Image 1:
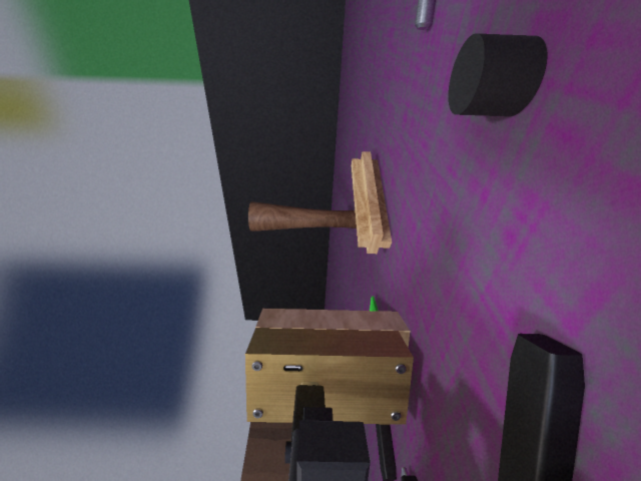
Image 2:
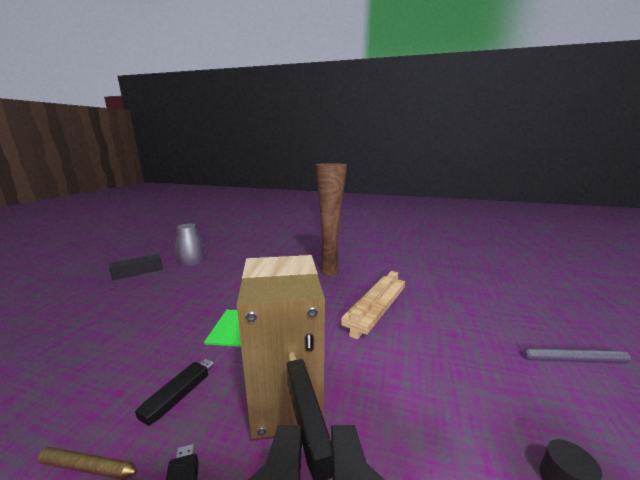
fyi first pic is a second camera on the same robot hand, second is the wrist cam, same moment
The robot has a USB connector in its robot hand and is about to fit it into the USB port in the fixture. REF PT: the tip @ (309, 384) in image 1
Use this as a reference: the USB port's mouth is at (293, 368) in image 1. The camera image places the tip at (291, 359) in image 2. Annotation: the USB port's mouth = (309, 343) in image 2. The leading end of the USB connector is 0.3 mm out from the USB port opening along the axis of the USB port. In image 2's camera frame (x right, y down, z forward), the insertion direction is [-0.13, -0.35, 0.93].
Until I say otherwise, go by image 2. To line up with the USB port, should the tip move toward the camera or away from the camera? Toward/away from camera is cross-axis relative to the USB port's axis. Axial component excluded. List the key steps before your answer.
Image 2: tip at (291, 359), USB port at (309, 343)
Image 1: tip at (309, 384), USB port at (293, 368)
Let g be the gap along the axis, d the offset away from image 2's camera, and s the offset to the right in image 2
s ≈ -8.6 mm
In image 2 it looks 5.5 mm out along the axis: 0.63 g + 0.78 d + 0.04 s = 5.5
In image 1 it looks 8.5 mm across the axis (right is positive): 0.99 d - 0.17 s = 8.5
Solving: g = 0.5 mm, d = 7.1 mm
So: toward

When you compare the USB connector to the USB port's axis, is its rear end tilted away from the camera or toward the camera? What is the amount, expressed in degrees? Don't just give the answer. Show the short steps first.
Tip at (291, 359)
30 mm back along its center line: (308, 417)
If it were straight, that would be at (296, 419)
The difference has a component of 1.0 px away from the camera
At about 2.05 px/mm, that's 1.0 / 2.05 = 0.5 mm
Its rear end leans asin(0.5 / 30) = 1° that way, so its tip points toward the camera
So: away, 1°

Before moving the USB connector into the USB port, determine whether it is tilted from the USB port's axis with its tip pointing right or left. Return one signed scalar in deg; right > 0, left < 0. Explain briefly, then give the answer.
Tip at (291, 359)
30 mm back along its center line: (308, 417)
If it were straight, that would be at (296, 419)
The difference has a component of 12.0 px right
At about 2.85 px/mm, that's 12.0 / 2.85 = 4.2 mm
Its rear end leans asin(4.2 / 30) = 8° that way, so its tip points left
So: -8
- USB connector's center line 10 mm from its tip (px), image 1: (309, 396)
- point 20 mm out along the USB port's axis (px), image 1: (289, 399)
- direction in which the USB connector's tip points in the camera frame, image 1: [-0.02, -0.08, 1.00]
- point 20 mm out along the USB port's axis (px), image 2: (315, 377)
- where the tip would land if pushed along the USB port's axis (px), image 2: (291, 359)
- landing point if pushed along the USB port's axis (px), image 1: (309, 383)

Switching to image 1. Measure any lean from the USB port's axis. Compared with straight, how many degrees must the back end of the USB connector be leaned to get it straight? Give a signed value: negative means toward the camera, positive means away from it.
+8°

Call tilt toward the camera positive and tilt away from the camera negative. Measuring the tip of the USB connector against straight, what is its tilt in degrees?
-8°
